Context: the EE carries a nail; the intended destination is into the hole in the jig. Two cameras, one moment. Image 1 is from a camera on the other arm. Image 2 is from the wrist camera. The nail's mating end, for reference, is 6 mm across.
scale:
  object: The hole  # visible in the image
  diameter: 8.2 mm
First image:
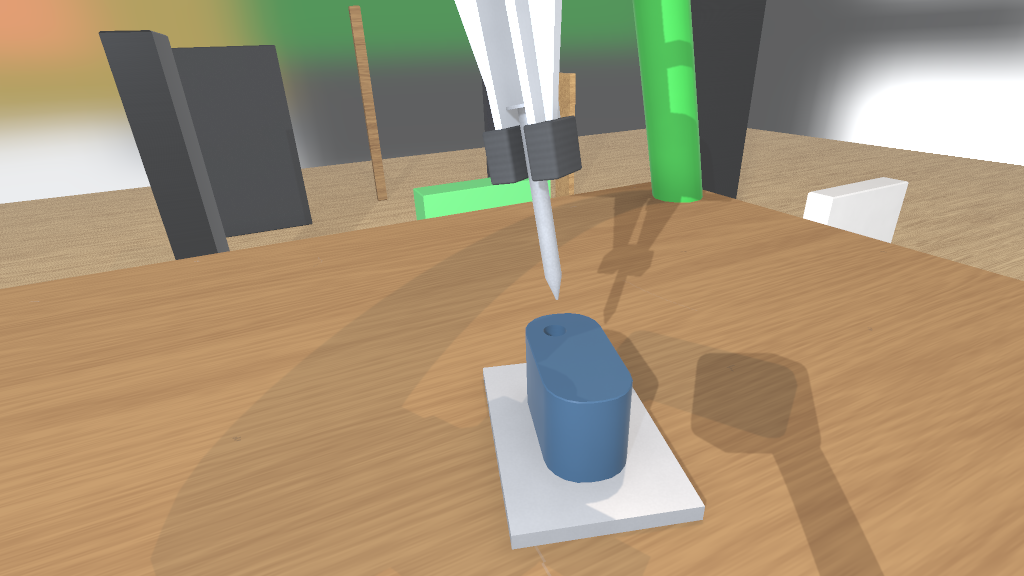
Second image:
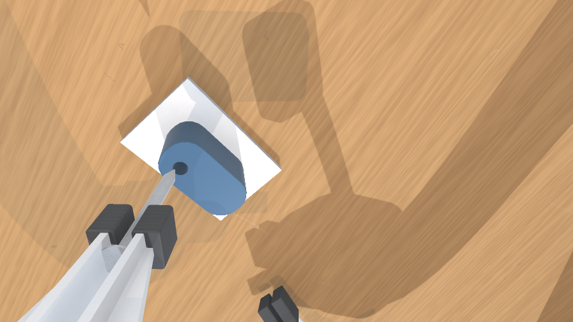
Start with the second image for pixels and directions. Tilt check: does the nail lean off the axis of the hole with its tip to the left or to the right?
right
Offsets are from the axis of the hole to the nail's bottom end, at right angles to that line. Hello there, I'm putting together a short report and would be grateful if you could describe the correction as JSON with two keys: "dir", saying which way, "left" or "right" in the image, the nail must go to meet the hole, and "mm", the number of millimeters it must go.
{"dir": "right", "mm": 2.8}
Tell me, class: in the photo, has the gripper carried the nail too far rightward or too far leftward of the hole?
It has carried it too far leftward.
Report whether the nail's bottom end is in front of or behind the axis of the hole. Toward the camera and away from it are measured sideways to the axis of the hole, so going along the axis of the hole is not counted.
in front
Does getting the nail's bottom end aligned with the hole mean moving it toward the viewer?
no
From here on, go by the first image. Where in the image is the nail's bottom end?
[557, 299]
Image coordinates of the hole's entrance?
[554, 330]
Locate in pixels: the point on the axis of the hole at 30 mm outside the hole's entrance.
[554, 252]
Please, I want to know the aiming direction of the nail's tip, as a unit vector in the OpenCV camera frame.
[0.18, 0.93, 0.32]
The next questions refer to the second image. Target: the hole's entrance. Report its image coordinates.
[180, 168]
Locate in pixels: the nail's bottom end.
[174, 170]
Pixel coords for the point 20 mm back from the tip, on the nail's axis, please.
[161, 190]
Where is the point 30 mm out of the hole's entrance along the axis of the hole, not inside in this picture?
[174, 198]
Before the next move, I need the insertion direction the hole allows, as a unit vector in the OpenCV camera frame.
[-0.17, -0.45, 0.88]
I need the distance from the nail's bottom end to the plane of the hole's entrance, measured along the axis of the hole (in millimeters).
10.1 mm
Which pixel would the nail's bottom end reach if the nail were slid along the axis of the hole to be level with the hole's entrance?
[176, 161]
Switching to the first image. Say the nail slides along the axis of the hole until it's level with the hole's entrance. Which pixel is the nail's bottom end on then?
[557, 324]
